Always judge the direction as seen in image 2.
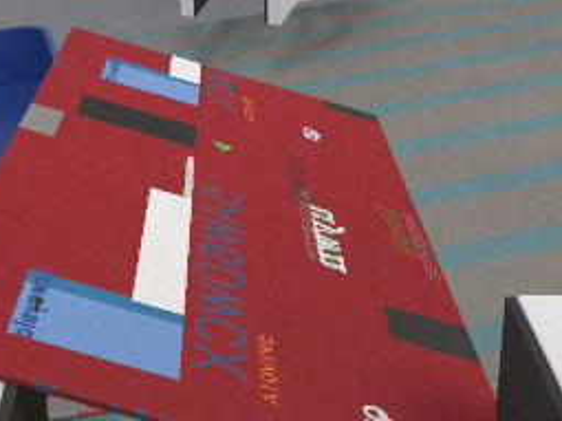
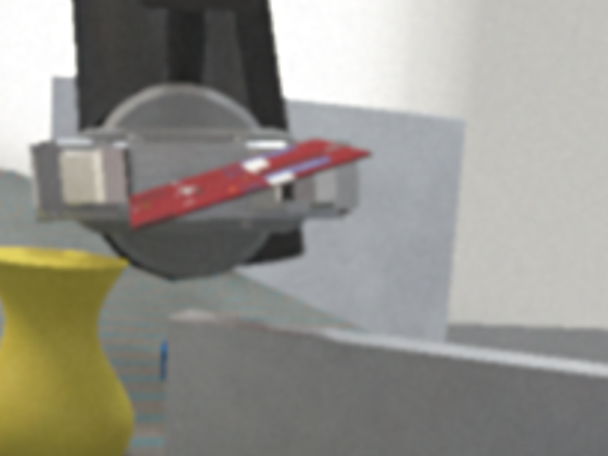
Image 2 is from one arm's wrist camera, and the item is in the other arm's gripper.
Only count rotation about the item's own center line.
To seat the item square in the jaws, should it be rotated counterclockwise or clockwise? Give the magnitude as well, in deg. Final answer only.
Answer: Clockwise, 17 degrees
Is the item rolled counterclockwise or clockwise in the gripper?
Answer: Counterclockwise
